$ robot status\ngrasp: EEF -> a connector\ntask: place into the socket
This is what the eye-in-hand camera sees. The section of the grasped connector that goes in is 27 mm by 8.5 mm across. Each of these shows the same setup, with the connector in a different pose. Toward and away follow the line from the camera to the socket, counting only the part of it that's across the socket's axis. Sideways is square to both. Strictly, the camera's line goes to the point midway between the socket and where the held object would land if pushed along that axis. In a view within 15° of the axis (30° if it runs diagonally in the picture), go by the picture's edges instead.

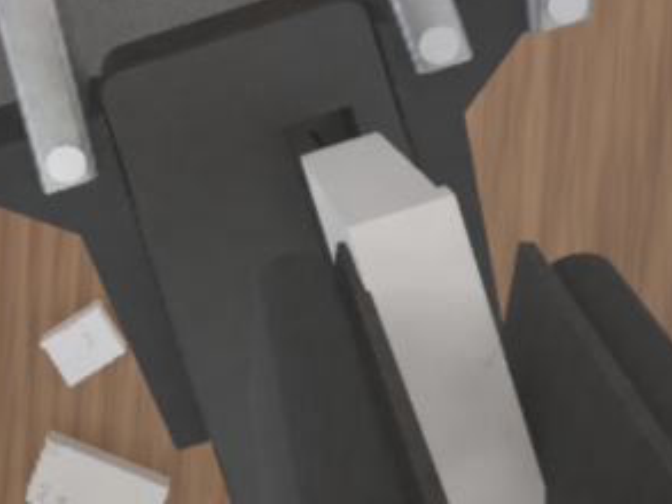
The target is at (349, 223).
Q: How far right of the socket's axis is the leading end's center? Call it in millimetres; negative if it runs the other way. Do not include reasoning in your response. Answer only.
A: 0.0
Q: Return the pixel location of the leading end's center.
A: (375, 261)
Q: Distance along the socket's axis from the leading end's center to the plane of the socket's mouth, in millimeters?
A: 10.8 mm

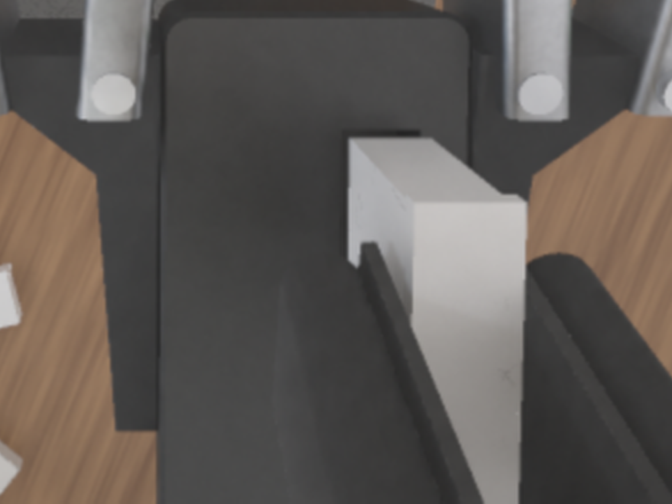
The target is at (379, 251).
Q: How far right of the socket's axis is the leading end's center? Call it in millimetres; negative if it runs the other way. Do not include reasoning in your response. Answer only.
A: 0.0
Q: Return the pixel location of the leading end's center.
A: (387, 261)
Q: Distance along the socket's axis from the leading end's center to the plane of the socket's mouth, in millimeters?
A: 2.9 mm

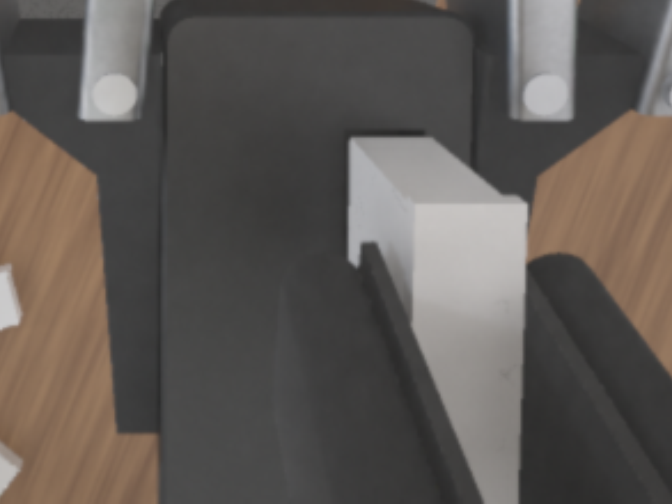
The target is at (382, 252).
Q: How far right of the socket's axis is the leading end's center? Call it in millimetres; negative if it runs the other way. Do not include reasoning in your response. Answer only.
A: -0.1
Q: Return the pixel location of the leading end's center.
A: (387, 260)
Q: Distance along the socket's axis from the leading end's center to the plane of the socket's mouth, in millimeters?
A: 2.1 mm

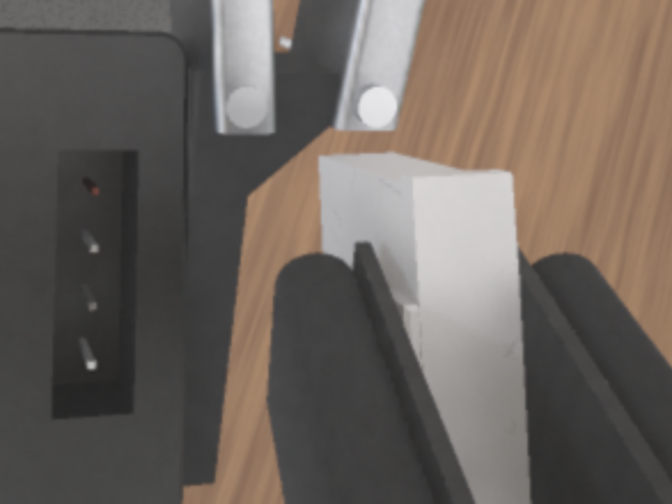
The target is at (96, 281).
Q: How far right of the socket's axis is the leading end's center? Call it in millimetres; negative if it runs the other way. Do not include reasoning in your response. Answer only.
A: +27.8
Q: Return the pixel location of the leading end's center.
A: (361, 282)
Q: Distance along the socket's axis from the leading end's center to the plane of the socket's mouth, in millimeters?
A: 4.9 mm

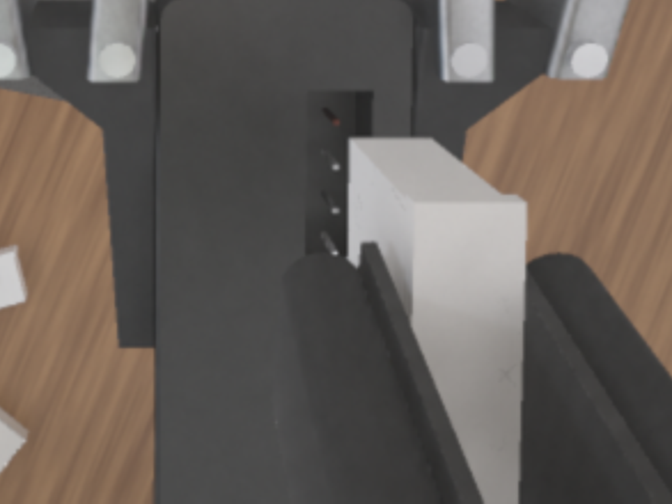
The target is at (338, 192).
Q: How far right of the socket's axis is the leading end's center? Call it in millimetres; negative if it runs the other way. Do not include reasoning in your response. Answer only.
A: 0.0
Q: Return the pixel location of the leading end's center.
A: (387, 261)
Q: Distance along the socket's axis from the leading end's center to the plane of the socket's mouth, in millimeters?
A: 21.5 mm

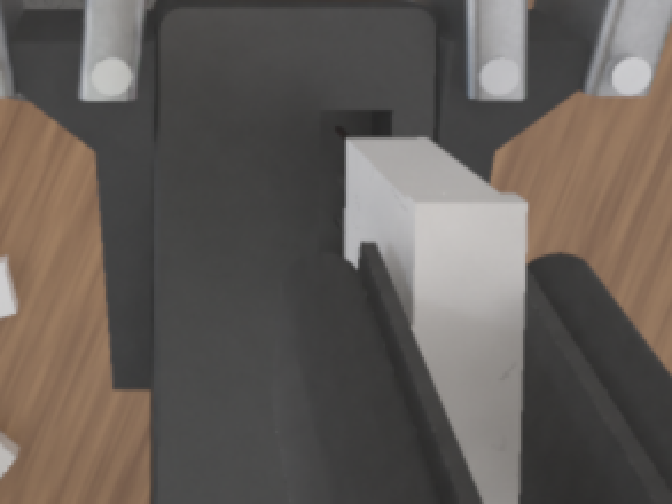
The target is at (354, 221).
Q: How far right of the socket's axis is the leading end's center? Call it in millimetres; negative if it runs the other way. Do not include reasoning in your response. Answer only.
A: 0.0
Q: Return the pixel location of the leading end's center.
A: (383, 261)
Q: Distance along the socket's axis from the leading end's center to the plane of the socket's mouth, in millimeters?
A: 11.5 mm

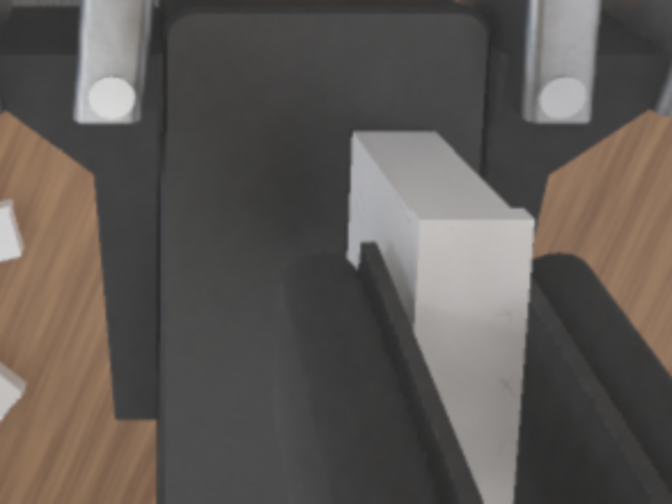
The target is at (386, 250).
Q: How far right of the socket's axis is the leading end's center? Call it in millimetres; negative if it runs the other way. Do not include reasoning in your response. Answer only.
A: 0.0
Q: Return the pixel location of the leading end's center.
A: (387, 251)
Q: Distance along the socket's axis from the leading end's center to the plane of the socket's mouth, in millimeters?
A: 0.2 mm

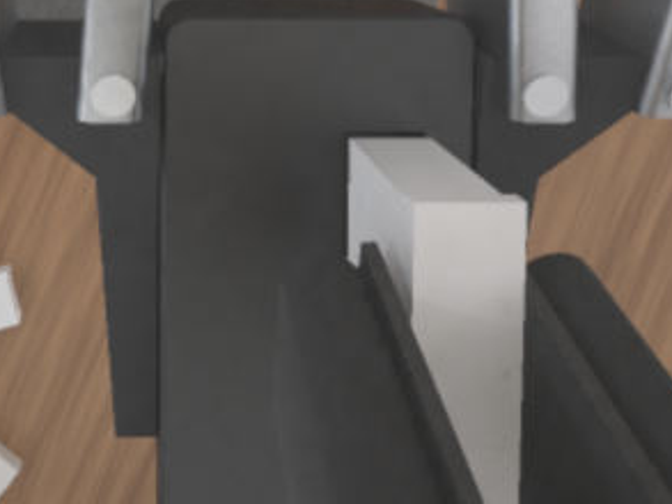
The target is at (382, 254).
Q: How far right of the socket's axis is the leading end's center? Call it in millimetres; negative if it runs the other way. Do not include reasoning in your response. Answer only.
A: 0.0
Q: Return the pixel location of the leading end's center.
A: (387, 261)
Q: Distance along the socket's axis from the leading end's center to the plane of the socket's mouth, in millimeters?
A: 1.7 mm
